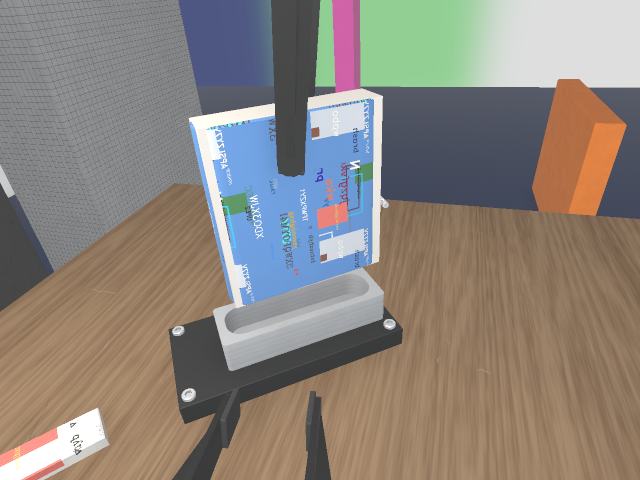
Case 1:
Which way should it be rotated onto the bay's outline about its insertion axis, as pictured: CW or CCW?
CW
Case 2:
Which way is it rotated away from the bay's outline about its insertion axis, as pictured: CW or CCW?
CCW
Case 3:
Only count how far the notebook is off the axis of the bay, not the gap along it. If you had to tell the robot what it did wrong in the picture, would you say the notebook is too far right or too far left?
I'd say it's too far right.
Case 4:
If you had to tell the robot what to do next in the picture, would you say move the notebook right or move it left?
I'd say move it left.
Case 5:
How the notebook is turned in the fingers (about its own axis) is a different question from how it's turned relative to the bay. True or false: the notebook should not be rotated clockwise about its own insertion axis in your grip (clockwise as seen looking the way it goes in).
False
